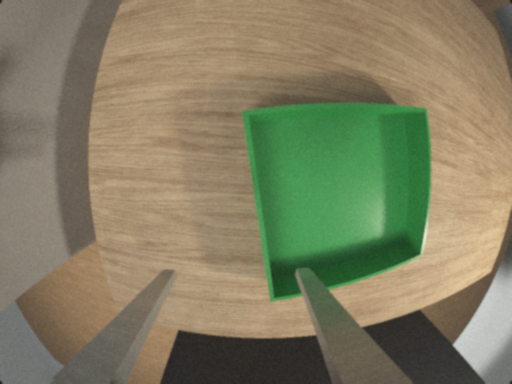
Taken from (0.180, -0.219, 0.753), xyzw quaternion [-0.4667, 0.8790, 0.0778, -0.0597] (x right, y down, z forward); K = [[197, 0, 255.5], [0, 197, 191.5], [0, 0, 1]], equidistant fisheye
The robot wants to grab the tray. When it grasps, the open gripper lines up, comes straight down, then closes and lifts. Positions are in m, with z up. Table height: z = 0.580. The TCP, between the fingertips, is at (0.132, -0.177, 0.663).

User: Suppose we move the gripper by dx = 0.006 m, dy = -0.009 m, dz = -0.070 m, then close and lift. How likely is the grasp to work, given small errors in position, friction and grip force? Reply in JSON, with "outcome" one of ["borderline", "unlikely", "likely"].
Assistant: {"outcome": "likely"}
